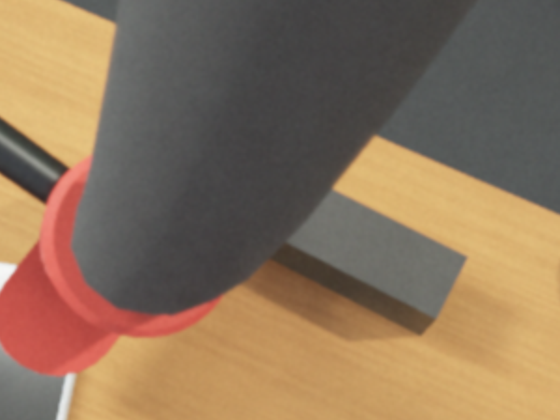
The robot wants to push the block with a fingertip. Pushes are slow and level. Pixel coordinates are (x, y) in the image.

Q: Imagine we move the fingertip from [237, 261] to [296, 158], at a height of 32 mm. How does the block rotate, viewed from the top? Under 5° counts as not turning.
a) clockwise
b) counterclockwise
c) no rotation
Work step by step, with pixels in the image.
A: In the image, it goes mostly up.
The center of mass is at [353, 253]. Projected to the push's height, it's at [354, 248].
The push's line passes left of the center of mass.
Pushing up, left of the center of mass, turns it clockwise.
Answer: a
